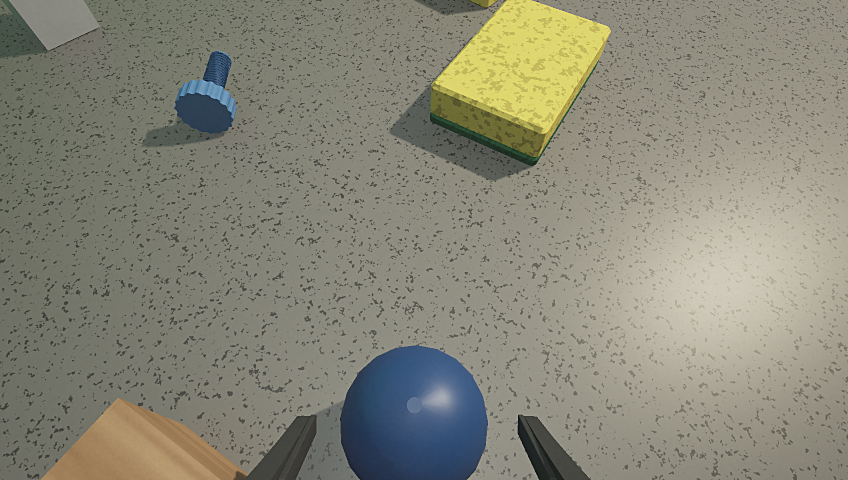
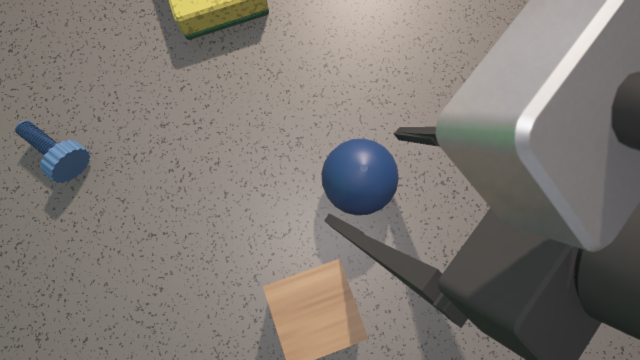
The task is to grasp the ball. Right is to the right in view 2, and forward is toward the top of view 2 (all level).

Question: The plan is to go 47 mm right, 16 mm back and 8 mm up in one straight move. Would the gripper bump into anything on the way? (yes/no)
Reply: no
